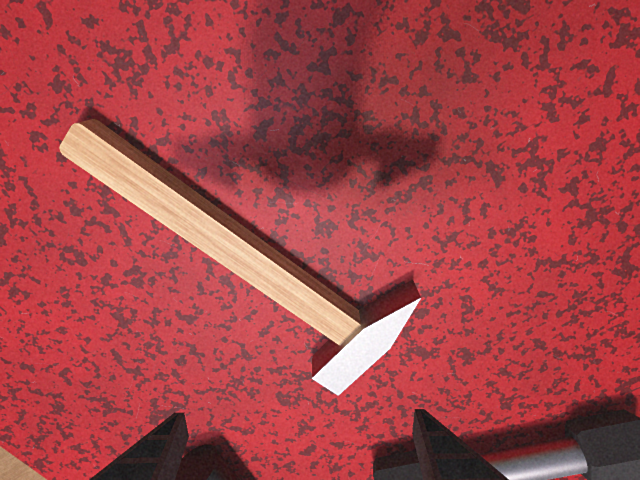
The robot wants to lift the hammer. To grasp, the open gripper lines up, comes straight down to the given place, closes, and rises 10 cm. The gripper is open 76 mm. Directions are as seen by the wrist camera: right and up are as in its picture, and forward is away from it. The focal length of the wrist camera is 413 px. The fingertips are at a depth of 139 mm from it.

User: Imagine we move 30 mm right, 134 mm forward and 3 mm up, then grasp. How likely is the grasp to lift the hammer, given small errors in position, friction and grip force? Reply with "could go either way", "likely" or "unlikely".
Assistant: likely
